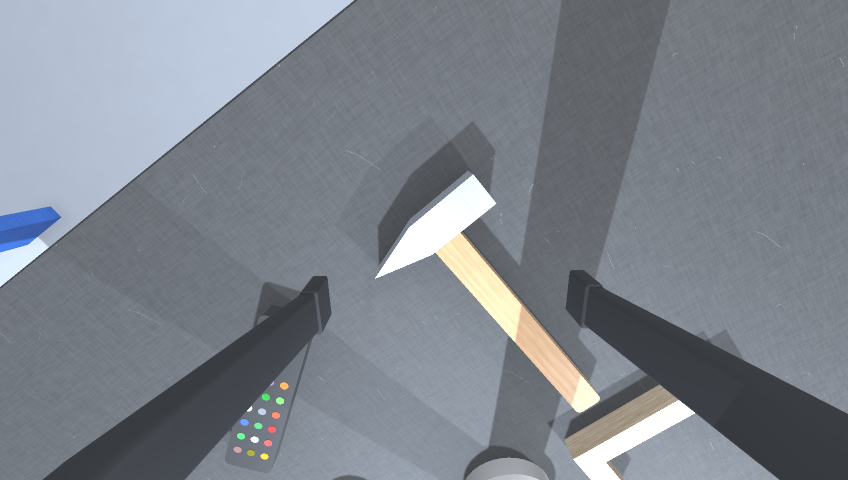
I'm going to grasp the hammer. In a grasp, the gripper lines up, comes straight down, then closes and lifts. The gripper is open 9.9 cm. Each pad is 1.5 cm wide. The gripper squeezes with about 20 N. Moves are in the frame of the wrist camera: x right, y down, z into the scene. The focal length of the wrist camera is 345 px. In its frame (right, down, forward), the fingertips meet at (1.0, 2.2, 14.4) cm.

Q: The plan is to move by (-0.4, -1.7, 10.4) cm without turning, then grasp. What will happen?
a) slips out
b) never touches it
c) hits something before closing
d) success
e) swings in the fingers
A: d

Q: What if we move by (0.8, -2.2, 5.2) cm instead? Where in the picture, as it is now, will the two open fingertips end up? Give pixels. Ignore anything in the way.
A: (368, 242) and (542, 238)

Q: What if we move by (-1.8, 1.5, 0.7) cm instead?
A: (292, 327) and (518, 322)

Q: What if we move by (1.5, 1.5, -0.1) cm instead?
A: (364, 332) and (603, 326)

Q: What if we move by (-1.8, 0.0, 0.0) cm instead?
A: (286, 295) and (523, 290)

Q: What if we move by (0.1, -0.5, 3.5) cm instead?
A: (350, 275) and (541, 270)

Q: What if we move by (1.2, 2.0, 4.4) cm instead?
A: (374, 319) and (555, 315)

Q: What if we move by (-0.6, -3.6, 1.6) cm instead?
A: (326, 213) and (539, 208)

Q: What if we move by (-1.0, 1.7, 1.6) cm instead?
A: (317, 327) and (530, 322)
